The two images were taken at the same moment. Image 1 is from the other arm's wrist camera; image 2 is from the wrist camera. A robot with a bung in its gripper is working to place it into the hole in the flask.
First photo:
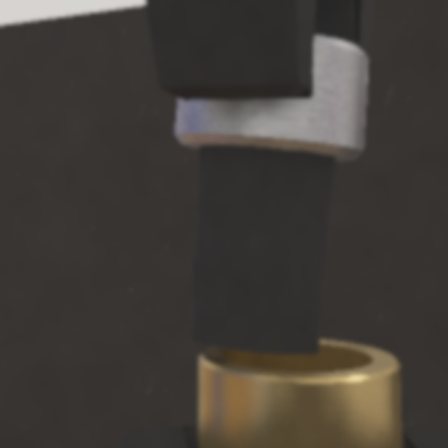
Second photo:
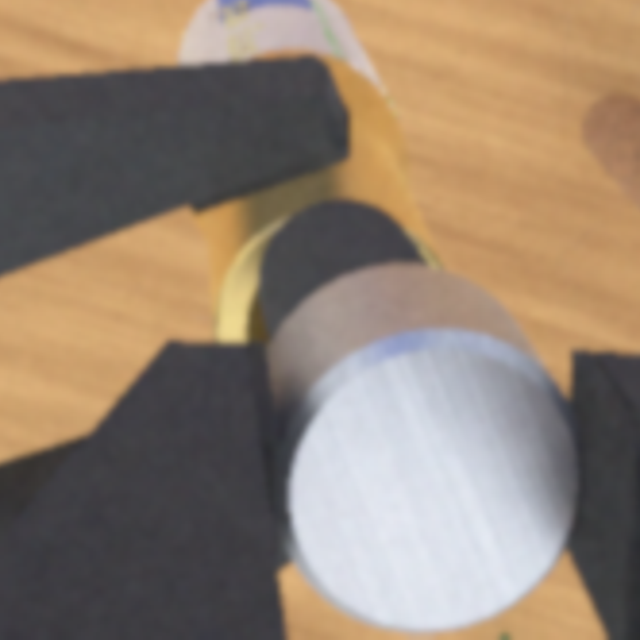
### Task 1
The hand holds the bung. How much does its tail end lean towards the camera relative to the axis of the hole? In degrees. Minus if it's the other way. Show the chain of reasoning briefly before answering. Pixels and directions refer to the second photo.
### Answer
Tip at (339, 278)
30 mm back along its center line: (417, 449)
If it were straight, that would be at (380, 423)
The difference has a component of 35.4 px further from the camera
At about 13.53 px/mm, that's 35.4 / 13.53 = 2.6 mm
Its tail end leans asin(2.6 / 30) = 5° that way, so its tip points nearer to the camera
=> -5
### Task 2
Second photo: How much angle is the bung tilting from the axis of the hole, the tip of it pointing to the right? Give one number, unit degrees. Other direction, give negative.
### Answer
-4
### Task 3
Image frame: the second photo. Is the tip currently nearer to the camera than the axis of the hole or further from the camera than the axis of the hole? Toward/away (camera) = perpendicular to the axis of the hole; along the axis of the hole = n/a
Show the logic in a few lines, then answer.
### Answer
The second photo: tip at (339, 278), hole at (337, 331)
The first photo: tip at (253, 344), hole at (297, 356)
Let g be the gap along the axis, d the offset away from the second photo's camera, and s the offset to the right in the second photo
s ≈ 1.4 mm
In the second photo it looks -4.3 mm out along the axis: 0.37 g + 0.93 d - 0.01 s = -4.3
In the first photo it looks 1.2 mm out along the axis: 0.98 g + 0.01 d + 0.2 s = 1.2
Solving: g = 1.0 mm, d = -5.0 mm
=> nearer
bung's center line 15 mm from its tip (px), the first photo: (263, 214)
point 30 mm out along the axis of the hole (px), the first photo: (292, 95)
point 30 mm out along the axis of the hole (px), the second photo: (378, 487)
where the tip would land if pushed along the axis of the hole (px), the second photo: (338, 274)
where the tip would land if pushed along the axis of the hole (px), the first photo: (253, 352)
